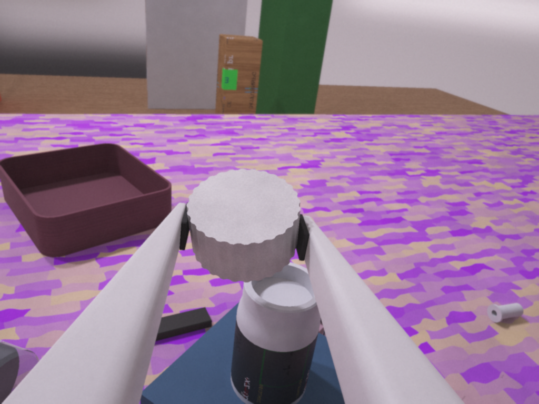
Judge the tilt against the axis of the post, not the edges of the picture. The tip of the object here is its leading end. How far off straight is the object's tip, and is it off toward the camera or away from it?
14°, away from the camera
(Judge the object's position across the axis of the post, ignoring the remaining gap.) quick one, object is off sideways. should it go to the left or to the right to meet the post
to the right
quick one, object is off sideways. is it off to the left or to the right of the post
to the left
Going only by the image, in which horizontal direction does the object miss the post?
Leftward
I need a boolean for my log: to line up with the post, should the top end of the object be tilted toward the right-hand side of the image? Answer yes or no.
yes
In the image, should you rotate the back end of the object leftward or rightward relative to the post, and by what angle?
Rightward, 4°
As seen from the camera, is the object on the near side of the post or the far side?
near
